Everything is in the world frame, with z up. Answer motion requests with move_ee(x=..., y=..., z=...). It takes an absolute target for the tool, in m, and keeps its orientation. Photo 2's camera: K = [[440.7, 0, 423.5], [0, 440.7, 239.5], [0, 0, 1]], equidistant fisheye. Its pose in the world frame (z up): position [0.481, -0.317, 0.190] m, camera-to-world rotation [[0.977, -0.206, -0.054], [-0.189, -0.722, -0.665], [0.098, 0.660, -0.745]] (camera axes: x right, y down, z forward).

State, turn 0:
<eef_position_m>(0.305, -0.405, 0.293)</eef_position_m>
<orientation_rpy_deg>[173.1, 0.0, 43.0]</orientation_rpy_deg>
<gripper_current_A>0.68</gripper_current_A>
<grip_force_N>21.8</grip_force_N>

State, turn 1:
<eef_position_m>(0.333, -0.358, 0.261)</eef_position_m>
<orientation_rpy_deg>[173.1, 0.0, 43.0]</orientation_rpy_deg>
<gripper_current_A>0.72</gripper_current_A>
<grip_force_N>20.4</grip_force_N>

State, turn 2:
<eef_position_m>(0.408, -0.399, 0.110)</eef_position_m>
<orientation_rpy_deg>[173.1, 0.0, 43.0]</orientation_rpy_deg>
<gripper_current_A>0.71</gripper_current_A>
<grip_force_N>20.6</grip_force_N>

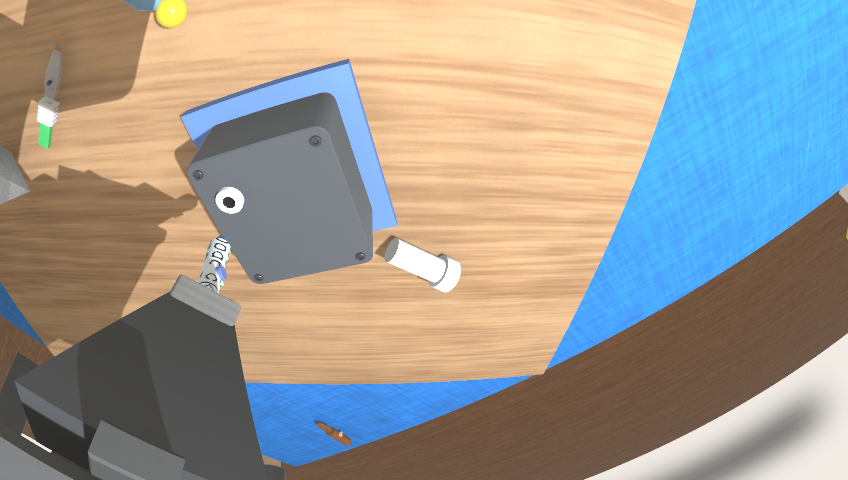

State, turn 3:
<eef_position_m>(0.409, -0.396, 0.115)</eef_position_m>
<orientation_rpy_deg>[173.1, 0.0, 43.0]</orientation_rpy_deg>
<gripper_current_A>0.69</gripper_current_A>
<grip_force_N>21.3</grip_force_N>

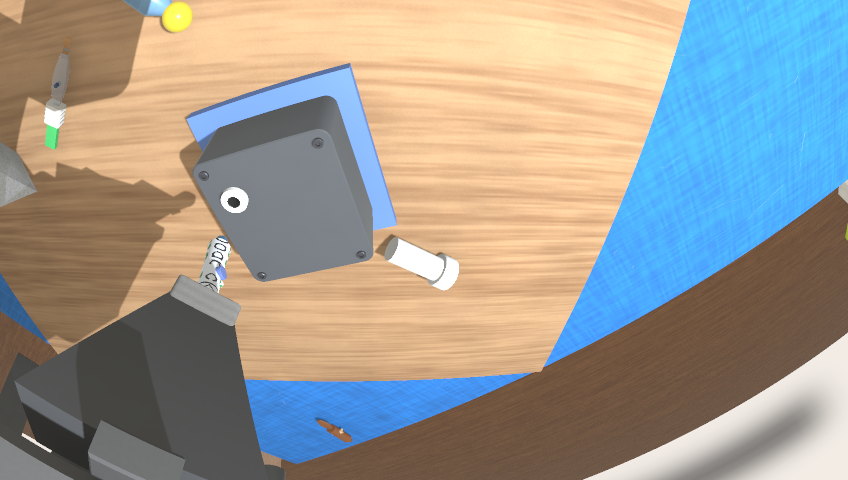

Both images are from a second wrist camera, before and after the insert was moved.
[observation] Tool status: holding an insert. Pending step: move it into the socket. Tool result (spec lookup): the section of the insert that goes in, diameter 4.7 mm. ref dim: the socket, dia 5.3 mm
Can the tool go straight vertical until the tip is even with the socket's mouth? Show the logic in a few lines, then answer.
Now at (0.409, -0.396, 0.115)
Move by (0.000, 0.000, -0.025)
x: 0.409 + 0.000 = 0.409
y: -0.396 + 0.000 = -0.396
z: 0.115 - 0.025 = 0.090
So: move_ee(x=0.409, y=-0.396, z=0.090)

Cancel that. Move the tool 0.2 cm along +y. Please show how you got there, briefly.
Now at (0.409, -0.396, 0.115)
Move by (0.000, 0.002, 0.000)
x: 0.409 + 0.000 = 0.409
y: -0.396 + 0.002 = -0.394
z: 0.115 + 0.000 = 0.115
So: move_ee(x=0.409, y=-0.394, z=0.115)

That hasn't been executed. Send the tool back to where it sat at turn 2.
move_ee(x=0.408, y=-0.399, z=0.110)
